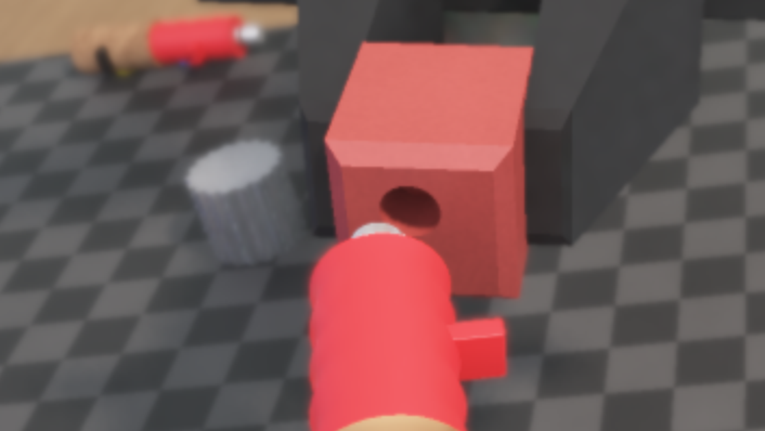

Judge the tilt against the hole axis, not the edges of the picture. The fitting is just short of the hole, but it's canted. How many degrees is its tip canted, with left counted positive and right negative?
+12°

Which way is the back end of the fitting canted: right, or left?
It's canted right.

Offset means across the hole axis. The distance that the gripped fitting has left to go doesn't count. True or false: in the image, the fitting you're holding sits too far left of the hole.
True

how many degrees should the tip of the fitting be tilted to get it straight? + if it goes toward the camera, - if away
+5°

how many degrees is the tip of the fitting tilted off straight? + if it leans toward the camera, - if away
-5°
